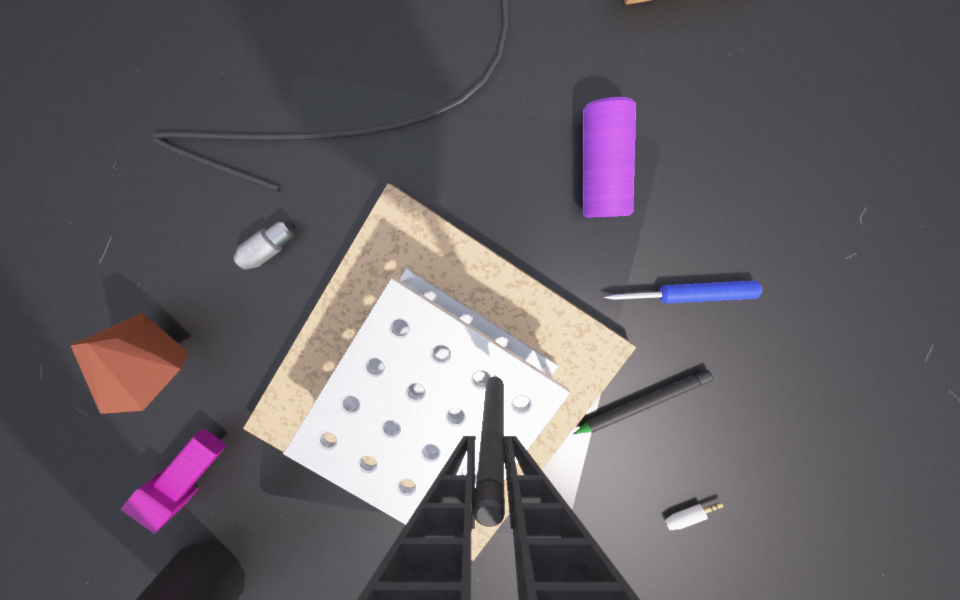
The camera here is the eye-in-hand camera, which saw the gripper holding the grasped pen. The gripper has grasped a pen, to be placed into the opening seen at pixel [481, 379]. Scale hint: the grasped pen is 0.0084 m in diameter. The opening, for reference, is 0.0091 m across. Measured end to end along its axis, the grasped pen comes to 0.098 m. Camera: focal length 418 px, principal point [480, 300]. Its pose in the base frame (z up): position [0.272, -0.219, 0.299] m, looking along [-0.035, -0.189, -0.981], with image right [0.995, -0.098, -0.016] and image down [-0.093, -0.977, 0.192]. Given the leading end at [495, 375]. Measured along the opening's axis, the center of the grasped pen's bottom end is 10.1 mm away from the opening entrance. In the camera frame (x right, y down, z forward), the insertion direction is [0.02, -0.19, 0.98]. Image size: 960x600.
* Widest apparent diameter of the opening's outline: 17 px
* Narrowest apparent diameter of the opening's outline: 16 px
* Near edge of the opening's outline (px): [481, 371]
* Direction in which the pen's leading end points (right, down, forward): [0.05, -0.20, 0.98]
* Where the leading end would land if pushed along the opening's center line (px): [494, 367]
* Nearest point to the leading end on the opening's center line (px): [481, 387]
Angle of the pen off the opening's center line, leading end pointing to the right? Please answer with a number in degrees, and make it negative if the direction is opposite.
2
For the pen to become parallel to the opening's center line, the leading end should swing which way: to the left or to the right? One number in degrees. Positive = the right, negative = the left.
-2
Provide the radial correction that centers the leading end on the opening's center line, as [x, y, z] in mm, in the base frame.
[-7.5, -5.9, 0.0]
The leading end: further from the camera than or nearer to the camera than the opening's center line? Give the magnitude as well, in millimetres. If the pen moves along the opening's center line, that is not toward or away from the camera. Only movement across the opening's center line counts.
6.5 mm nearer
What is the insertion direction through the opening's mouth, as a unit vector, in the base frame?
[0.00, 0.00, -1.00]
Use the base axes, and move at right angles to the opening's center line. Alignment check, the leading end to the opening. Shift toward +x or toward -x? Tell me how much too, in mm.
7.5 mm -x
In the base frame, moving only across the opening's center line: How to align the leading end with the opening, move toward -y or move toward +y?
-y
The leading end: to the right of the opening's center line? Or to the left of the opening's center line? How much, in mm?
6.9 mm right
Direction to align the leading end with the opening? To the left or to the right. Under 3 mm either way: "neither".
Left
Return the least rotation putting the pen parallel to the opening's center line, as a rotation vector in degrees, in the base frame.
[0, 2, 0]
